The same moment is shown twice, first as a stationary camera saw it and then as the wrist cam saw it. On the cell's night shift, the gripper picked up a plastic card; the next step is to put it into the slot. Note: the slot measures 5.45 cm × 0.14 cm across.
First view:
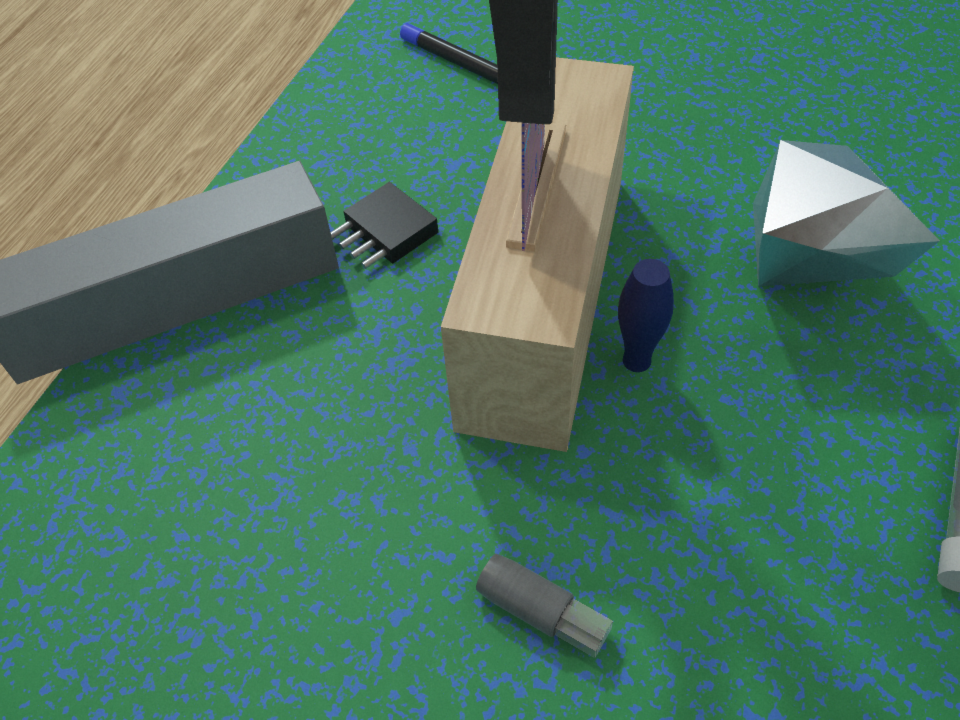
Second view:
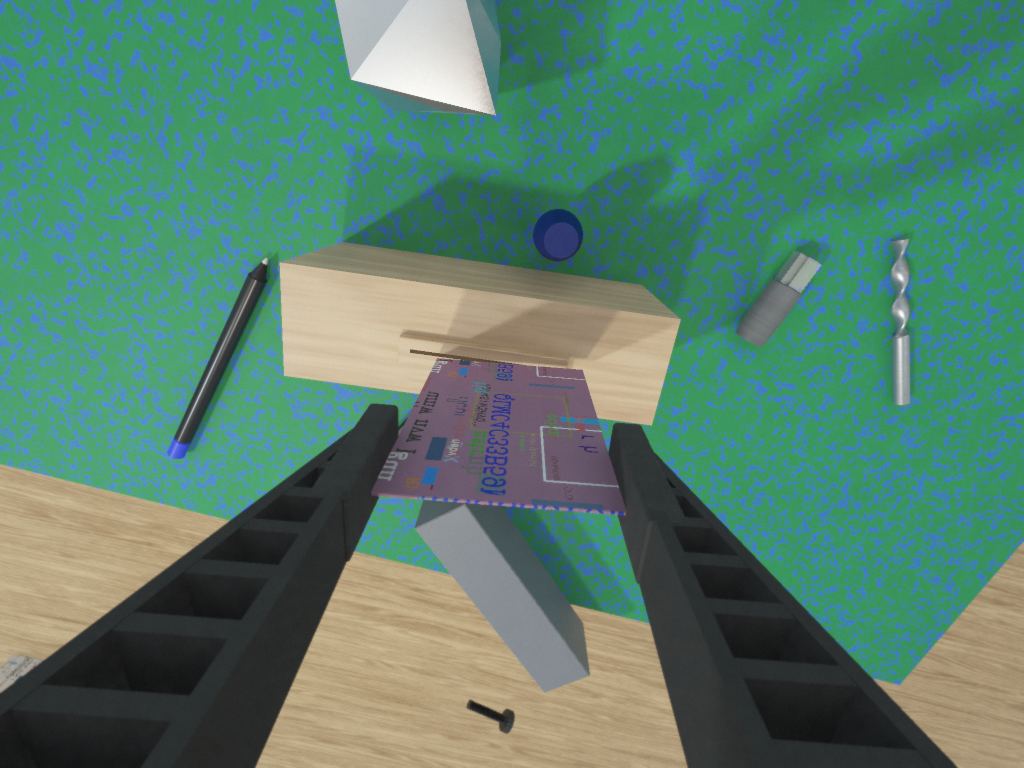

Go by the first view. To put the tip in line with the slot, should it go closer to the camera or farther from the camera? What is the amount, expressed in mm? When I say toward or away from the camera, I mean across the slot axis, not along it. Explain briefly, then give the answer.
The first view: tip at [533, 195], slot at [537, 179]
The second view: tip at [509, 364], slot at [482, 360]
Let g be the gap along the axis, d the offset away from the first view's camera, and s the offset to the right in the first view
s ≈ -1.3 mm
In the first view it looks -5.7 mm out along the axis: 0.73 g + 0.68 d = -5.7
In the second view it looks 10.2 mm across the axis (right is positive): -0.96 d - 0.28 s = 10.2
Solving: g = 1.7 mm, d = -10.2 mm
Answer: farther, 10.2 mm

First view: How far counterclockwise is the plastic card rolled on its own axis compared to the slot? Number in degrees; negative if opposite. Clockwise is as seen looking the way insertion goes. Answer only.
+3

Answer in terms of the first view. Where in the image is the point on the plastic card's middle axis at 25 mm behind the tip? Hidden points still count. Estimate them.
[534, 140]

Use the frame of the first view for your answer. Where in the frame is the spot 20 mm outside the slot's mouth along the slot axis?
[538, 135]

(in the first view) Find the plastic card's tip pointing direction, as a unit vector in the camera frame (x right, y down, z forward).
[0.03, 0.59, 0.81]

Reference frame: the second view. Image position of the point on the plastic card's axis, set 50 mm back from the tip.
[505, 426]

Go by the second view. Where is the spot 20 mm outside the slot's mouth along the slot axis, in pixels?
[477, 380]

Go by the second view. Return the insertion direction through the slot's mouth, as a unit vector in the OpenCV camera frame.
[0.02, -0.38, 0.93]

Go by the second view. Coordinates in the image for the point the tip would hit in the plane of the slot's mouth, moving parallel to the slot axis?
[510, 363]

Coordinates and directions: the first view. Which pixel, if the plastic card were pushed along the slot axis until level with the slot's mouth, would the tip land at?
[533, 199]

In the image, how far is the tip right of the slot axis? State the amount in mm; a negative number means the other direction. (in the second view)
+10.3
